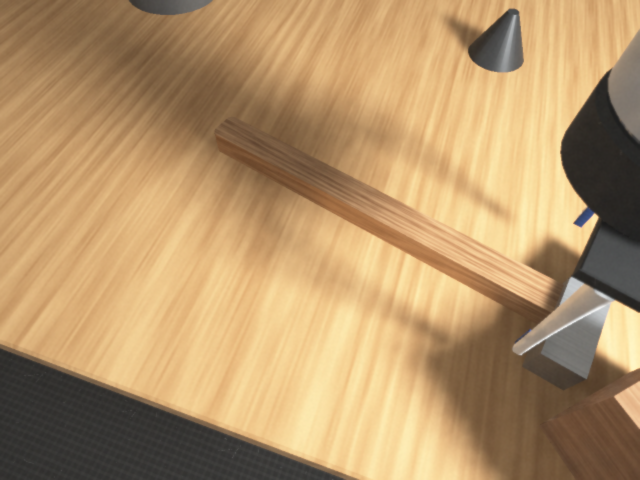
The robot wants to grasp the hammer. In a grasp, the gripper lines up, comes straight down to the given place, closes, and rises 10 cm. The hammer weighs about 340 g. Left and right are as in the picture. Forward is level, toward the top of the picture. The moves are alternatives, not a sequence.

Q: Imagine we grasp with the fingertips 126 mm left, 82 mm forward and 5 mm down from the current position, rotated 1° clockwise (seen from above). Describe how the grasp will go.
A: The fingers miss it, and close on air.

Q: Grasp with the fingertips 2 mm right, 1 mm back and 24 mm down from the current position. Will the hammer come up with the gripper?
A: Yes

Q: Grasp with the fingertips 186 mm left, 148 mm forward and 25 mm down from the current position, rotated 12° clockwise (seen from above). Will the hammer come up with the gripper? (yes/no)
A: no

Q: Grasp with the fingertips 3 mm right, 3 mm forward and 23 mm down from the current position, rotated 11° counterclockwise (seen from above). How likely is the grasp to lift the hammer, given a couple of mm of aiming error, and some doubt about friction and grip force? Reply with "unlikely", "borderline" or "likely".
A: likely

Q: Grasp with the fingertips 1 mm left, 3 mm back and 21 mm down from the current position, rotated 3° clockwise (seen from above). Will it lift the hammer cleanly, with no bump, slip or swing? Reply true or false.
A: true

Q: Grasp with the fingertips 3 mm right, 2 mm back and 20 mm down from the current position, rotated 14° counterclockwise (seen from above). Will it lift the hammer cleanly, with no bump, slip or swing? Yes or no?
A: Yes

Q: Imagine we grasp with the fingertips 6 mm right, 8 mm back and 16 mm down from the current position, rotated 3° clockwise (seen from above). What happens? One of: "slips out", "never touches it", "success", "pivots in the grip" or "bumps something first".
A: success

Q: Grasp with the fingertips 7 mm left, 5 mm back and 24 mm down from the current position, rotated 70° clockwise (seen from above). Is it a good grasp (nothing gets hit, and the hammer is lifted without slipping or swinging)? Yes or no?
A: Yes
